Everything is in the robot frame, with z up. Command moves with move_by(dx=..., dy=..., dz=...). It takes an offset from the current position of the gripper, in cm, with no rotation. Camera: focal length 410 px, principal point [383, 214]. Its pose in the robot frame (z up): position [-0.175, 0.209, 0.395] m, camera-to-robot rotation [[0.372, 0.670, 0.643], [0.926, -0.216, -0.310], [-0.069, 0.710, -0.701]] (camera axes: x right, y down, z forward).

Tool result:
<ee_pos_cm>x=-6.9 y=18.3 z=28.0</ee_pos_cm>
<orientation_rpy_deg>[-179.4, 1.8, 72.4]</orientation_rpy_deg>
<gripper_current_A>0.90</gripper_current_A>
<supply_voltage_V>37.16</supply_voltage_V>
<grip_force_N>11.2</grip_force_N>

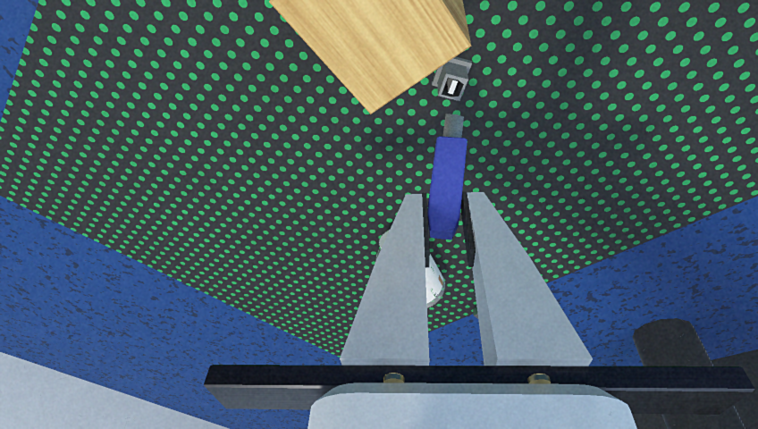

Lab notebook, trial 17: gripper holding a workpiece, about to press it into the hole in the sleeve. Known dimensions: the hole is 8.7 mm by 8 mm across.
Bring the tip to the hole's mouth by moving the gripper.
move_by(dx=-0.1, dy=0.1, dz=-2.4)
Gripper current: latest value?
0.90 A
